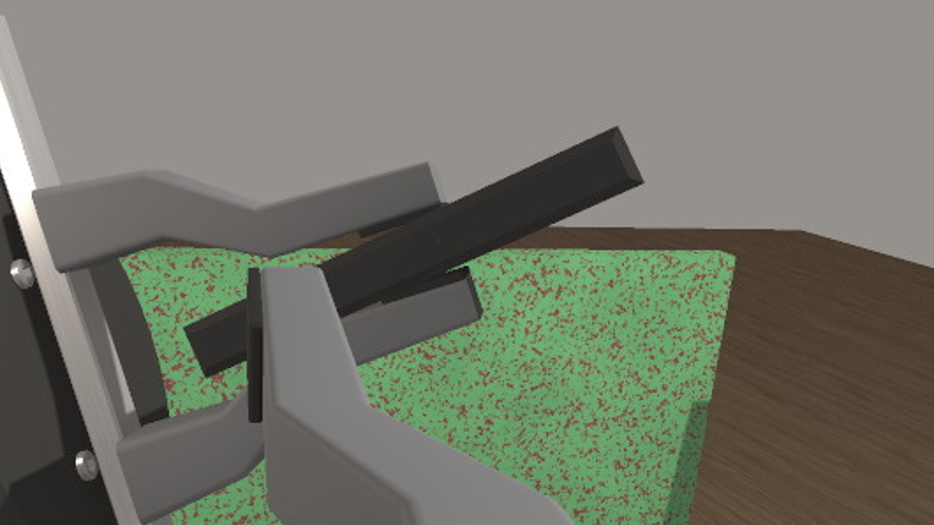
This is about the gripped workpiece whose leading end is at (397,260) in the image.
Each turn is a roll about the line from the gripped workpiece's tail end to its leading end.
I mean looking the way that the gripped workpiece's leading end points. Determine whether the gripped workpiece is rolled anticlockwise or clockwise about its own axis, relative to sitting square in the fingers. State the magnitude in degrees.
clockwise, 7°
